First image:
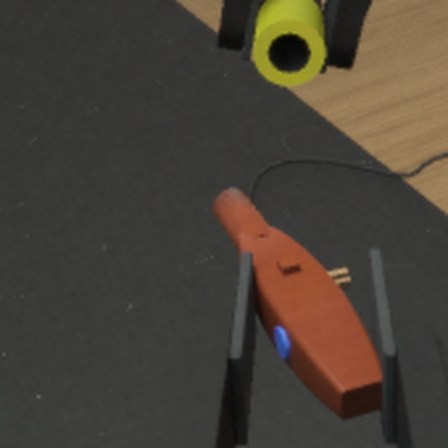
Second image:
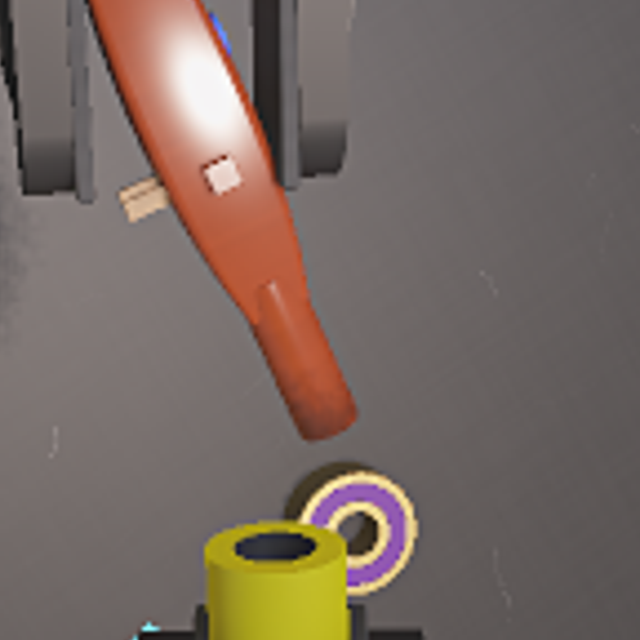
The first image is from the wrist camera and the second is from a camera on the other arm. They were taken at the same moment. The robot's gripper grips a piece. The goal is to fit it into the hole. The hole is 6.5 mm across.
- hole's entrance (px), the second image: (275, 546)
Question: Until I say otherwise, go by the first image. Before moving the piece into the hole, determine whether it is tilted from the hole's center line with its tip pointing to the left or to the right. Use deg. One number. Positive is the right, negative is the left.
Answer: -21
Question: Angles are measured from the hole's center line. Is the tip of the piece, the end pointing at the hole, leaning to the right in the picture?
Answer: No
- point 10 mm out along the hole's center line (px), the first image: (288, 79)
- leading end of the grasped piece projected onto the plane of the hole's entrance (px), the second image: (330, 437)
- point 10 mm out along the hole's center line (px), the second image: (270, 423)
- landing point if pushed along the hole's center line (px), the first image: (230, 200)
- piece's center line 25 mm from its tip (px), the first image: (285, 284)
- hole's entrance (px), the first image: (289, 53)
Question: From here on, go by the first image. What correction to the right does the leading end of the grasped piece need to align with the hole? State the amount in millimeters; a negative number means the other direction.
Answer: 7.1
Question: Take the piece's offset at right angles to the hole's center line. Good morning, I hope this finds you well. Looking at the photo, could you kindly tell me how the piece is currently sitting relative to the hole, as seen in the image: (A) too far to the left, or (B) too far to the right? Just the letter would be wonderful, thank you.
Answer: A
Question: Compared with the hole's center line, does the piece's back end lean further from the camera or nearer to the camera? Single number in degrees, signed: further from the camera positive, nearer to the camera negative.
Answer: -4
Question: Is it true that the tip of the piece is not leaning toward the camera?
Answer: Yes
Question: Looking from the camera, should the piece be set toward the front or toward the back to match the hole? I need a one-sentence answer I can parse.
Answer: It should be set toward the front.
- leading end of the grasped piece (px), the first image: (230, 204)
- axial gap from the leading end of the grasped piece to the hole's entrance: 1.2 mm
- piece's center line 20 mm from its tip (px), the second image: (244, 235)
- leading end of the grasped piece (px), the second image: (329, 425)
